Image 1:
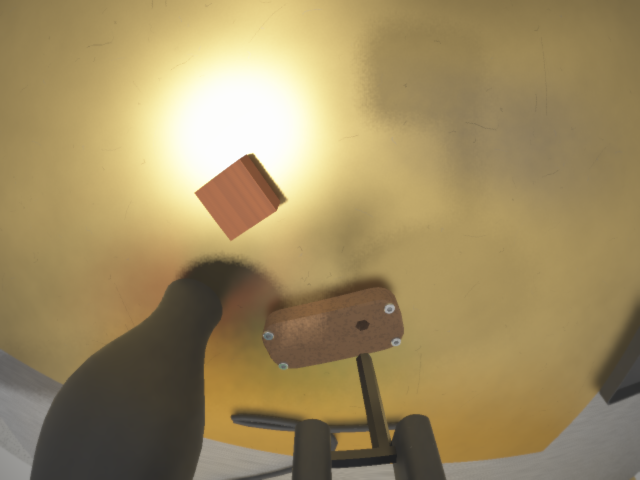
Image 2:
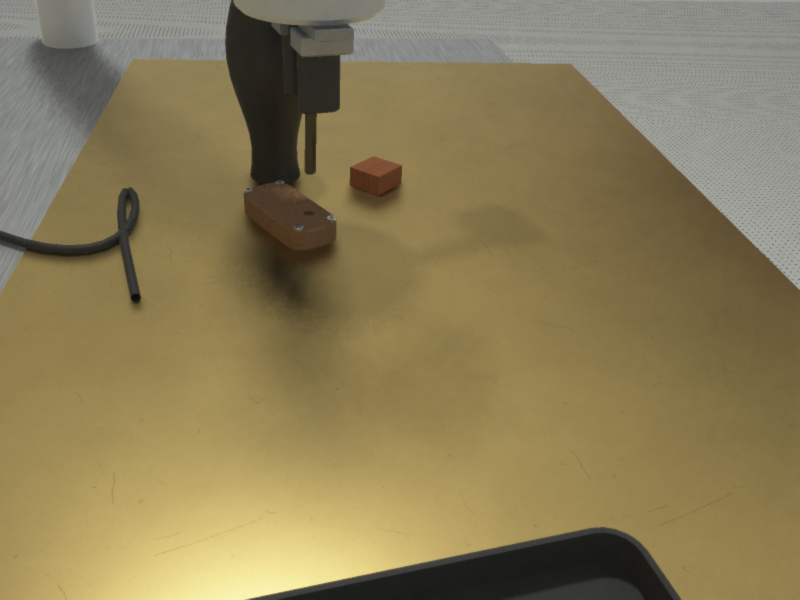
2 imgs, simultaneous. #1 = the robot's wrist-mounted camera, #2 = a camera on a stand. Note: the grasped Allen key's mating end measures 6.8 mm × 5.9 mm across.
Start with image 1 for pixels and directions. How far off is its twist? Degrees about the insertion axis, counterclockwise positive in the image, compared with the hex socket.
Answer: -16

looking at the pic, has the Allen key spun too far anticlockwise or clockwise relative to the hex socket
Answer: clockwise

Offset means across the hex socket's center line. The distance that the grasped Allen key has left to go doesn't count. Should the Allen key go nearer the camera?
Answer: No

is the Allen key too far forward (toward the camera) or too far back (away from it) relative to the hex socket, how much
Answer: too far forward, 2.4 mm

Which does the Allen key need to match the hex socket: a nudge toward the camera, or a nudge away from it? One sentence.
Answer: It needs a nudge away from the camera.

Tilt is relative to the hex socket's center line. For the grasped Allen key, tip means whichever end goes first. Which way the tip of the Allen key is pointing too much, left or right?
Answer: It points too much to the left.

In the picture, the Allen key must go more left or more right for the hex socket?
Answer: More right

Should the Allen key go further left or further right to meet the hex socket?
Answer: right
